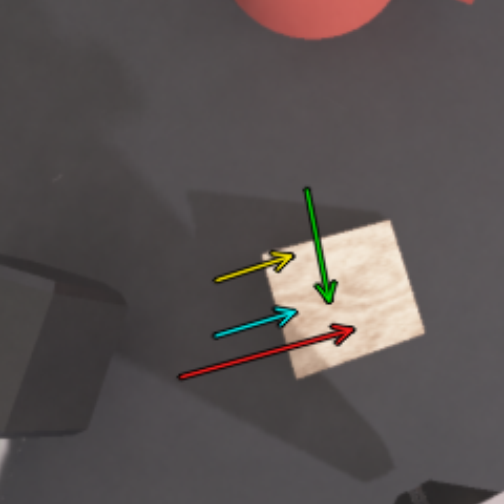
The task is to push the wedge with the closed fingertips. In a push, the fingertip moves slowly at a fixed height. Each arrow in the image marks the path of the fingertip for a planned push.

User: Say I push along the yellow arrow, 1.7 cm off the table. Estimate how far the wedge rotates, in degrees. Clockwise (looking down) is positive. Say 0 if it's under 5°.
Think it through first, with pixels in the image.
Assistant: The push goes from (216, 280) to (290, 256).
In the image, it goes mostly right.
The center of mass is at (329, 299).
The push's line passes above the center of mass.
Pushing right, above the center of mass, turns it clockwise.
Answer: 23
